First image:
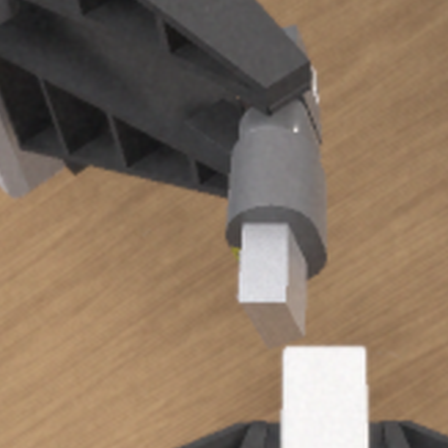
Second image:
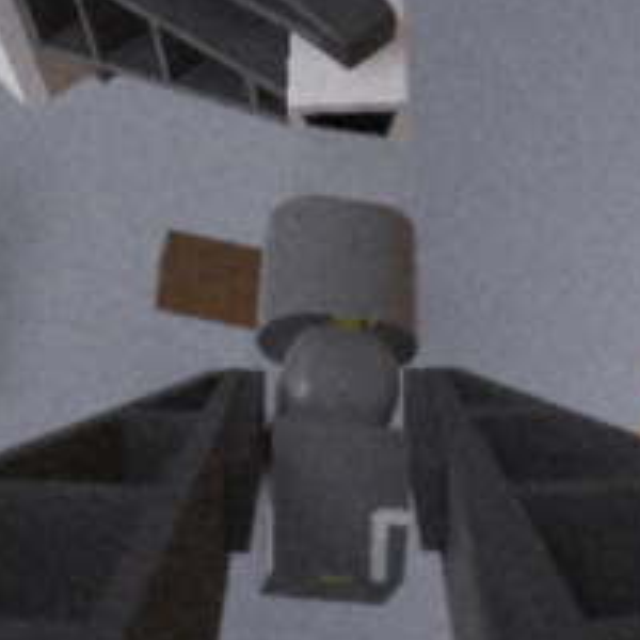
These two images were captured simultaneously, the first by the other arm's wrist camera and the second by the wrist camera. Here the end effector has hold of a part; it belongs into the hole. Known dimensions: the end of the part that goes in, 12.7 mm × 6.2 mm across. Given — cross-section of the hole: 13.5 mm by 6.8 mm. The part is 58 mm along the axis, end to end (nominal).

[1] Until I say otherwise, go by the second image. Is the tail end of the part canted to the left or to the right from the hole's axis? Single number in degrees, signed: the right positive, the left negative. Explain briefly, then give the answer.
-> Leading end at [343, 146]
50 mm back along its center line: [331, 515]
If it were straight, that would be at [338, 515]
The difference has a component of 6.6 px to the left
At about 9.65 px/mm, that's 6.6 / 9.65 = 0.7 mm
Its tail end leans asin(0.7 / 50) = 1° that way, so its leading end points to the right
Answer: -1

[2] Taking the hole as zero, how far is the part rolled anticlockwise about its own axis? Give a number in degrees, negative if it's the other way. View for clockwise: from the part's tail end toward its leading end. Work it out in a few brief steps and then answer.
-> Across its leading end, its midline runs from [299, 140] to [386, 153]
Matched to the hole, that would run from [298, 147] to [387, 145]
So it's rolled about 15° clockwise
Answer: -15

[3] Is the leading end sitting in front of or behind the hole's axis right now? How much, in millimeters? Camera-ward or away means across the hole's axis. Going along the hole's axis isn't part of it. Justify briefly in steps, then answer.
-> The second image: leading end at [343, 146], hole at [350, 127]
The first image: leading end at [274, 323], hole at [324, 382]
Let g be the gap along the axis, d the offset away from the second image's camera, and s the offset to the right in the second image
s ≈ -0.9 mm
In the second image it looks 2.5 mm out along the axis: 0.75 g + 0.66 d = 2.5
In the first image it looks -6.8 mm across the axis (right is positive): 1.0 d + 0.06 s = -6.8
Solving: g = 9.3 mm, d = -6.7 mm
Answer: In front, 6.7 mm

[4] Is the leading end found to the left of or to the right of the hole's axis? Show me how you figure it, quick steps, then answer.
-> Leading end at [343, 146], hole at [350, 127]
Gap along the axis ≈ 9.3 mm
Pushed straight in, it lands at [343, 94]
Its miss has a component of 6.8 px to the left
Scale that way ≈ 7.24 px/mm
Offset = 6.8 / 7.24 = 0.9 mm
Answer: Left
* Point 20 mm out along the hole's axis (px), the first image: [323, 265]
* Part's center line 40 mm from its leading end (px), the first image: [280, 125]
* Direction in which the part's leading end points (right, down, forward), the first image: [0.00, 0.80, -0.61]
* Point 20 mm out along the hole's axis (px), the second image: [349, 244]
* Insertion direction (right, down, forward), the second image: [0.03, -0.79, 0.61]
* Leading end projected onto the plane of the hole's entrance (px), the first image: [272, 381]

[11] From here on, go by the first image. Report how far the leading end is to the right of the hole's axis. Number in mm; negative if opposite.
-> -6.8

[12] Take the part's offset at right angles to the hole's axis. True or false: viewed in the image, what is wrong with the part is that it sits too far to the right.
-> False
